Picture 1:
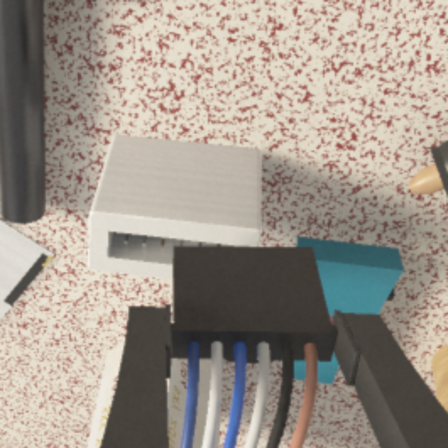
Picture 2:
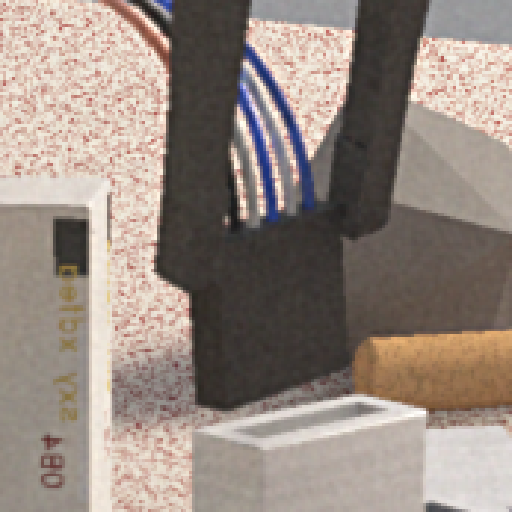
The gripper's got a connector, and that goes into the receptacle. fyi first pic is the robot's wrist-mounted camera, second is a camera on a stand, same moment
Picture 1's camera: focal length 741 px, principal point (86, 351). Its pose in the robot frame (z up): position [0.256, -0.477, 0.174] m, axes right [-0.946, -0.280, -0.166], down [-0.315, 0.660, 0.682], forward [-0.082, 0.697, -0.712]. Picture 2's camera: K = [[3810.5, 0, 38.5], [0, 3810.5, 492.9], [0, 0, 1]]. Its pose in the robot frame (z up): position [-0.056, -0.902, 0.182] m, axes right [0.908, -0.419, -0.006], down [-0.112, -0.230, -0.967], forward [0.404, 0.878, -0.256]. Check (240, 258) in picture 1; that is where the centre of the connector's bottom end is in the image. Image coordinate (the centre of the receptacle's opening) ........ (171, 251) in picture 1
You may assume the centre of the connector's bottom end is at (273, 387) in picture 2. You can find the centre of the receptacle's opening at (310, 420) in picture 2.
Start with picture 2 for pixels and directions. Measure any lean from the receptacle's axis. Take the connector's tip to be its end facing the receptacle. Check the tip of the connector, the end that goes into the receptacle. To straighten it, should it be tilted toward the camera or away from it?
Toward the camera
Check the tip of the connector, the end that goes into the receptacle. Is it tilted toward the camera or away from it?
Away from it
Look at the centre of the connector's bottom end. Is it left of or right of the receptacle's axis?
left
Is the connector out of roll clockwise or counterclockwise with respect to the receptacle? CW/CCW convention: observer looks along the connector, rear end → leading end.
counterclockwise
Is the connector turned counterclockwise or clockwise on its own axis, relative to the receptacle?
counterclockwise
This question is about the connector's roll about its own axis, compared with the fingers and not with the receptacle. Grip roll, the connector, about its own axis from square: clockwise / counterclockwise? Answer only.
counterclockwise
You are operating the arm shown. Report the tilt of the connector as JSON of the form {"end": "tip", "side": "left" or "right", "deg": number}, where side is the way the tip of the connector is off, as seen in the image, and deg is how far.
{"end": "tip", "side": "right", "deg": 4}
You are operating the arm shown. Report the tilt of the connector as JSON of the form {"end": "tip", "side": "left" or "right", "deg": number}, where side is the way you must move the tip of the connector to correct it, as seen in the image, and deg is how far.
{"end": "tip", "side": "left", "deg": 4}
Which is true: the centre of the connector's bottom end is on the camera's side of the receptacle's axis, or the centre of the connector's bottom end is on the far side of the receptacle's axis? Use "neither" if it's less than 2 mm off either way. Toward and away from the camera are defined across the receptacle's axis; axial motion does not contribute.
camera's side
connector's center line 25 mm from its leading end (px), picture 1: (250, 340)
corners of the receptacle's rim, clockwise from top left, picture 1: (108, 231), (237, 245), (232, 272), (107, 257)
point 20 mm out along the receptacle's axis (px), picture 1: (162, 308)
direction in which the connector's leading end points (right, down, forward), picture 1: [0.08, -0.69, 0.72]
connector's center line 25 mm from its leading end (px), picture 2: (264, 232)
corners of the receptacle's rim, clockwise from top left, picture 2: (229, 430), (358, 402), (390, 410), (261, 438)
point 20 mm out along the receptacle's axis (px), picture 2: (312, 297)
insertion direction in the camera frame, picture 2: [0.01, 0.97, 0.26]
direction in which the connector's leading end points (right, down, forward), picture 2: [0.08, 0.95, 0.31]
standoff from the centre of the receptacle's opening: 0.0088 m
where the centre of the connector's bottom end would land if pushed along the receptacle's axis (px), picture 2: (272, 442)
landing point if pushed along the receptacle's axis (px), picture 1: (241, 234)
